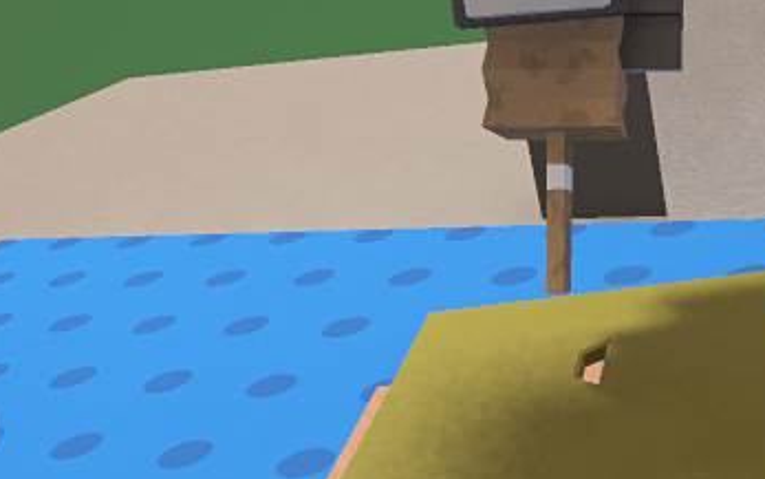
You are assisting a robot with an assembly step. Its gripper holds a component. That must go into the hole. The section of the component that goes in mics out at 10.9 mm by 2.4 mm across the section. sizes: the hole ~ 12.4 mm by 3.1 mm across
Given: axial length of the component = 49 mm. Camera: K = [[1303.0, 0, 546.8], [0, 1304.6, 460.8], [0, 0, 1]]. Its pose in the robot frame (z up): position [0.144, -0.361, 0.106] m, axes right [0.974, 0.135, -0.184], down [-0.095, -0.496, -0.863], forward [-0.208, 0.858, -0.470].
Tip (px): [558, 292]
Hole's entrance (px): [591, 362]
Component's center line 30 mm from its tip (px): [559, 48]
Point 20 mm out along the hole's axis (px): [563, 217]
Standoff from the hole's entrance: 10.5 mm
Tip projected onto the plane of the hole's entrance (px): [572, 366]
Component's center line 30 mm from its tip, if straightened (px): [511, 55]
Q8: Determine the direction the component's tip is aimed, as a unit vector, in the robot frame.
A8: [-0.14, -0.34, -0.93]
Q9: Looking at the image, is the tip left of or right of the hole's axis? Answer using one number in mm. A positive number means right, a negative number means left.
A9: -2.5
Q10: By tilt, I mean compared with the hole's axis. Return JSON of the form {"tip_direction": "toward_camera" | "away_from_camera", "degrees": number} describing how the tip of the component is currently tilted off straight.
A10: {"tip_direction": "toward_camera", "degrees": 18}
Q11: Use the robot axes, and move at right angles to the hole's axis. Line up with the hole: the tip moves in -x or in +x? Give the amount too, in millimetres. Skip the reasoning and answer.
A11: +x, 2.4 mm
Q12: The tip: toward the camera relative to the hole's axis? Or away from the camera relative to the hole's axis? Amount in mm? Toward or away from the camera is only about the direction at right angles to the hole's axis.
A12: Toward, 0.4 mm
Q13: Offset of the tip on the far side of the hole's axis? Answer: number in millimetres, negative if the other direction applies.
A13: -0.4
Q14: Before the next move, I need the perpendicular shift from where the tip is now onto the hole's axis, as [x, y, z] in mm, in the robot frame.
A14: [2.4, 0.9, 0.0]
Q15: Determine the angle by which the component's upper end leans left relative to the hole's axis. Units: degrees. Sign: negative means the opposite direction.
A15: -11
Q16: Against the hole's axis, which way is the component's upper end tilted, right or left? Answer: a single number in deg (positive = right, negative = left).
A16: 11
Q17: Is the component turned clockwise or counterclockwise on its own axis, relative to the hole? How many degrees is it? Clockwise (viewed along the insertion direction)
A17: Counterclockwise, 4°
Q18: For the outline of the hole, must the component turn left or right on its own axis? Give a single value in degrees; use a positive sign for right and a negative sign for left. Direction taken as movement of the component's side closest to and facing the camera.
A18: -4
